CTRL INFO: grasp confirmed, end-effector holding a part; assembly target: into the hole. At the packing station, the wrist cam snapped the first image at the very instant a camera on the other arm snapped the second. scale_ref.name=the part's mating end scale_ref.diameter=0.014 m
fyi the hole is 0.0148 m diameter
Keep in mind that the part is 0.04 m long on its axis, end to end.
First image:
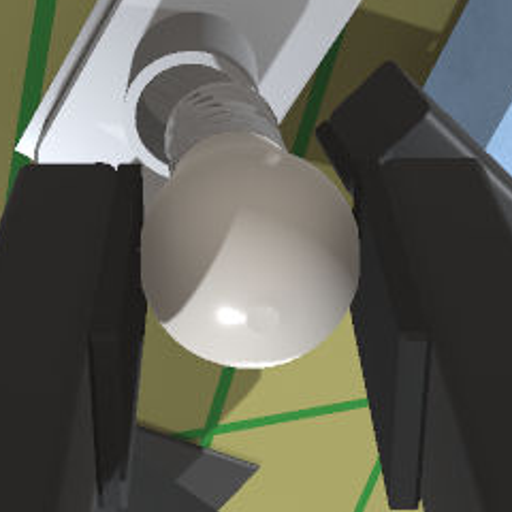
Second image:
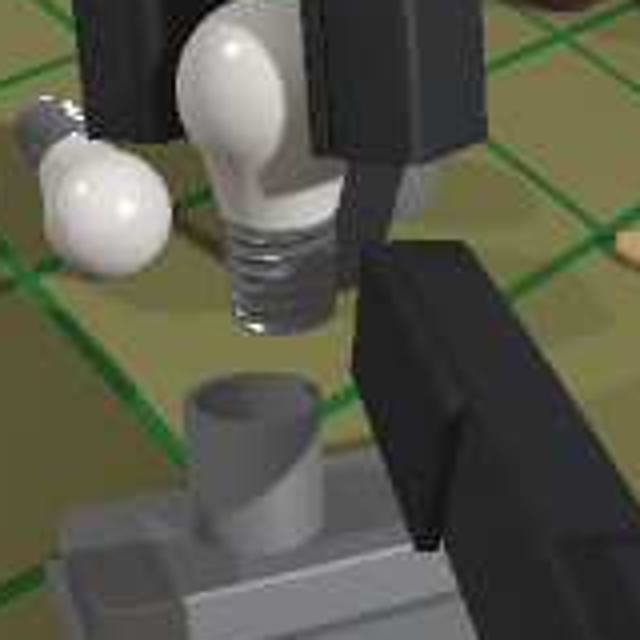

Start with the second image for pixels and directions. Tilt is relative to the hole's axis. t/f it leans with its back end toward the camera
true

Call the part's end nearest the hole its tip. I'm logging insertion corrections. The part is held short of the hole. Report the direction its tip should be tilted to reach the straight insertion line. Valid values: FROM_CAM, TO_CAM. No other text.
TO_CAM

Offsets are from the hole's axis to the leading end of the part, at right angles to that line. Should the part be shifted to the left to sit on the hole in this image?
Yes

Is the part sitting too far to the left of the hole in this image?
No

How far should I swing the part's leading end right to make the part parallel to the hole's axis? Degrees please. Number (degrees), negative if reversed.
1

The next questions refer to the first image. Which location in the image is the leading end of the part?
[220, 131]

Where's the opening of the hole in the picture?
[191, 118]

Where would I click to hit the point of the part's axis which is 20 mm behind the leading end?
[239, 214]

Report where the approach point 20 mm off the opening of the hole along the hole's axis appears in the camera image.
[188, 178]

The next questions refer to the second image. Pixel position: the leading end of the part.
[282, 312]

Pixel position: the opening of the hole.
[251, 397]

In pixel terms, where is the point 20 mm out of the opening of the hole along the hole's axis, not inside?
[242, 248]

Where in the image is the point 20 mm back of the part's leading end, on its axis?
[276, 160]

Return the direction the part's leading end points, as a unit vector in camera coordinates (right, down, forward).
[0.12, 0.89, 0.43]

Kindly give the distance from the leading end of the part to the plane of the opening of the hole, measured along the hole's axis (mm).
11.5

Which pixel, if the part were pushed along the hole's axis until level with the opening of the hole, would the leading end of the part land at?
[286, 396]

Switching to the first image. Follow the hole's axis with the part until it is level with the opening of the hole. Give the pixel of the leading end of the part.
[220, 99]

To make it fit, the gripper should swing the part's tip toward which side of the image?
Right

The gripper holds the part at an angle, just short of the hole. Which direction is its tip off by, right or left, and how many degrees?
Left, 6 degrees
